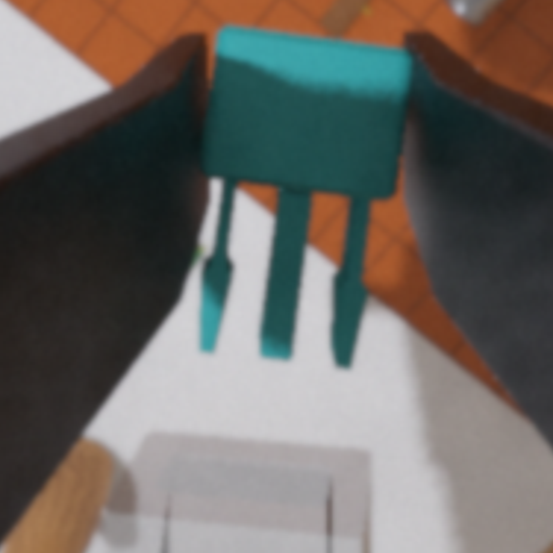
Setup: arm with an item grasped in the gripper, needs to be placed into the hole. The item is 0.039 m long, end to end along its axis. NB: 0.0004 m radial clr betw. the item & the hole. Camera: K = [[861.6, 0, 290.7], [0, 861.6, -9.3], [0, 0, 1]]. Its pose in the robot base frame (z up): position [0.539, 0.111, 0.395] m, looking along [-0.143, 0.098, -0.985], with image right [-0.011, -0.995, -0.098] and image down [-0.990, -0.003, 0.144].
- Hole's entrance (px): (244, 478)
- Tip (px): (274, 350)
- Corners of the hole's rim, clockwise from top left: (171, 452), (333, 467), (326, 508), (152, 491)
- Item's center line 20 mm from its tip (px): (295, 189)
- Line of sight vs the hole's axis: 58 degrees
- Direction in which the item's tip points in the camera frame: [-0.13, 0.99, -0.07]
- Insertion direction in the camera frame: [0.00, 1.00, 0.04]
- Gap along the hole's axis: 16.7 mm
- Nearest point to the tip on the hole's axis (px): (244, 348)
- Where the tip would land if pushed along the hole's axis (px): (274, 481)
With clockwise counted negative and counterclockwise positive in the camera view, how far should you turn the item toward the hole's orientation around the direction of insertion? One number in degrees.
-11°
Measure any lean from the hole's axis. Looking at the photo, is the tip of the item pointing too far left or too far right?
It's pointing too far left.
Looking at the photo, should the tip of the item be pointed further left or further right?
It should be pointed further right.
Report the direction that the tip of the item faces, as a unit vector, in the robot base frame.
[-0.97, 0.12, 0.23]
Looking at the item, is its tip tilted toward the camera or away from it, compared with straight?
toward
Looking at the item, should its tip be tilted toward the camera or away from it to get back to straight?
away
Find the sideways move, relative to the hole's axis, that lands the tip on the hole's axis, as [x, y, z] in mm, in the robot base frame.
[0.0, 3.8, -0.1]
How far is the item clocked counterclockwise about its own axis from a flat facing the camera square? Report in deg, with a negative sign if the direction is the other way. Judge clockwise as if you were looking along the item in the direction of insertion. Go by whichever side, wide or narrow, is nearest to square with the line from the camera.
4
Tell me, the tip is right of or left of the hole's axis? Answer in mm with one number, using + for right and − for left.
3.7
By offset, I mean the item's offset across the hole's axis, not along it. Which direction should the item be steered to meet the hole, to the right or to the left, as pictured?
It should be steered to the left.
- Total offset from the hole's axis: 3.8 mm
